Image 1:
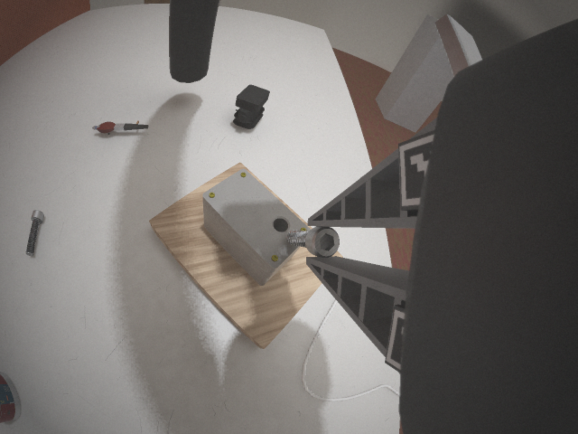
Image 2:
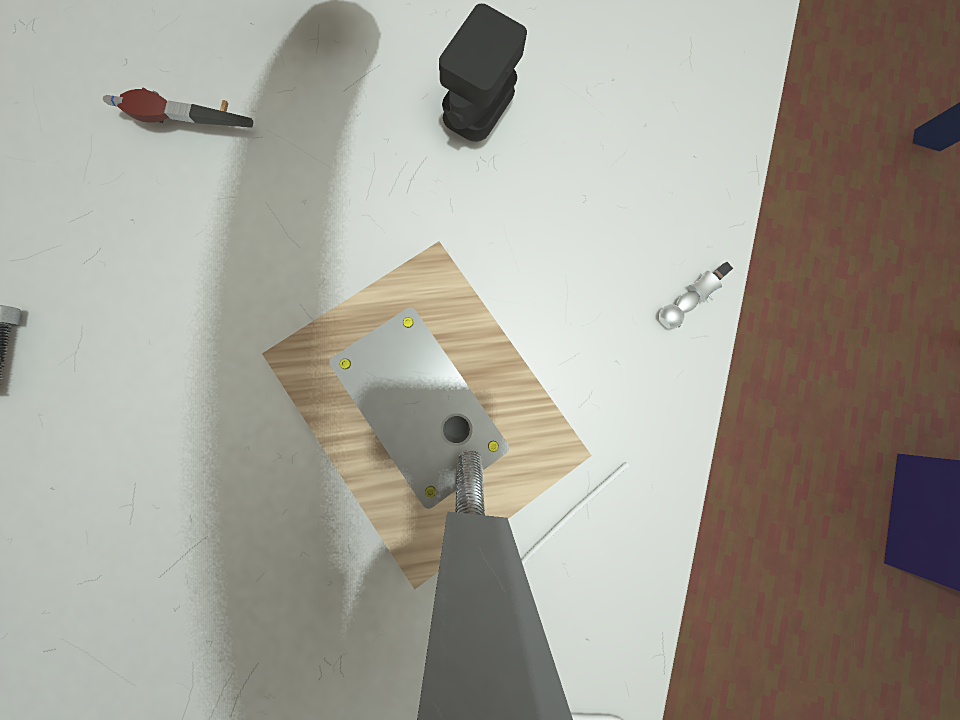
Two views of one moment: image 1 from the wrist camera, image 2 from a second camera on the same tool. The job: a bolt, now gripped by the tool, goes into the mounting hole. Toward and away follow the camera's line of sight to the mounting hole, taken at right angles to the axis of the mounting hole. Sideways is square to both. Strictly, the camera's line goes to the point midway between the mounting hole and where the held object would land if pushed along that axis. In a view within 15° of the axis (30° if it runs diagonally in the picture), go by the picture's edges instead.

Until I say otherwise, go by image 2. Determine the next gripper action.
Tilt the bolt's rear end 28° toward the top of the picture, pivoting on its leading end. Move the bolt 5.5 mm to the left and 11.7 mm toward the top of the picture. Then slide it straight in.
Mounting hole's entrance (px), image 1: (281, 224)
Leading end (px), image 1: (293, 237)
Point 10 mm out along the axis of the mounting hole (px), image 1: (284, 217)
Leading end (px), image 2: (470, 459)
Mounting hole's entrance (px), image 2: (456, 429)
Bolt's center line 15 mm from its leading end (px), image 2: (469, 485)
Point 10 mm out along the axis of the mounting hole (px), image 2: (456, 431)
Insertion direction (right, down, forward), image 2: [-0.05, 0.13, 0.99]
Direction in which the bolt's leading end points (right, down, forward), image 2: [-0.01, -0.35, 0.94]
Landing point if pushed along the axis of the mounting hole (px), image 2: (469, 459)
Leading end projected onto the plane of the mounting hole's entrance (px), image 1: (292, 238)
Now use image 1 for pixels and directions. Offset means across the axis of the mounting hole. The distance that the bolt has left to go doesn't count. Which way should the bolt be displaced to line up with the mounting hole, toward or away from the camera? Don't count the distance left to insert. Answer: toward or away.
away
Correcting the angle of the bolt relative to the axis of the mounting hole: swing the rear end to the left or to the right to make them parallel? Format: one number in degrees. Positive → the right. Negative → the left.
-17
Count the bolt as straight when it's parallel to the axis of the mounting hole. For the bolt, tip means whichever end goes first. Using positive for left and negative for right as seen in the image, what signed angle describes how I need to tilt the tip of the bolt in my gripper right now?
-17°
